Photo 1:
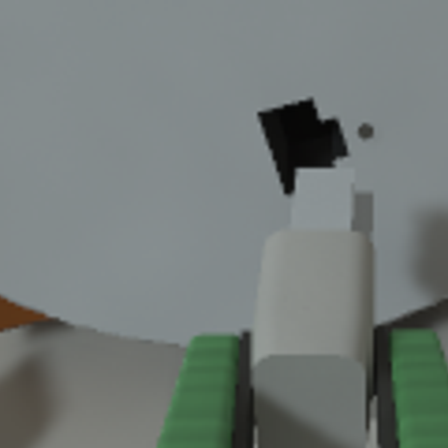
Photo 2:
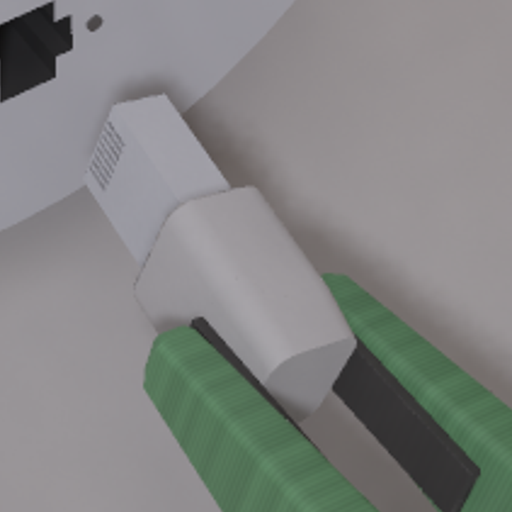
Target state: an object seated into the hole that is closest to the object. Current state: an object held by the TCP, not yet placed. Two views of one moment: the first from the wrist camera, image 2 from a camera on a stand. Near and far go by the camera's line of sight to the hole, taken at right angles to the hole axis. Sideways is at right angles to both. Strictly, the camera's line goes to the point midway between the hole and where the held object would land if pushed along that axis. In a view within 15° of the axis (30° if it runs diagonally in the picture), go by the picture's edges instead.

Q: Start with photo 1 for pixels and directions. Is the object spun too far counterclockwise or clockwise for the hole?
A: Clockwise

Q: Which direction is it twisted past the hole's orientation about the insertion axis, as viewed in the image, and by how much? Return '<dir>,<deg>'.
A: clockwise,15

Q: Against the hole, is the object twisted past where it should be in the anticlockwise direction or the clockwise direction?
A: clockwise

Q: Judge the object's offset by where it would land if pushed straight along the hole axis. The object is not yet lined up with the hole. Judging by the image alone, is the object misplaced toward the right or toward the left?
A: Toward the right

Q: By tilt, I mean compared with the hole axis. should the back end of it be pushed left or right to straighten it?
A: right

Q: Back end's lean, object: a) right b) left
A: b

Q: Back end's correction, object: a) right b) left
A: a

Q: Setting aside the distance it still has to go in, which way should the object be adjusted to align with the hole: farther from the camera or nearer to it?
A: Nearer

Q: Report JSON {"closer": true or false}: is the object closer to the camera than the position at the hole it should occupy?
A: {"closer": false}

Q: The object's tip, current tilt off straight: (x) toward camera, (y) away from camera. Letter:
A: x

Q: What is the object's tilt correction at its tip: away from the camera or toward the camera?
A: The tip needs 5° away from the camera.

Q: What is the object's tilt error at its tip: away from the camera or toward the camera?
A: The tip is off by 5° toward the camera.
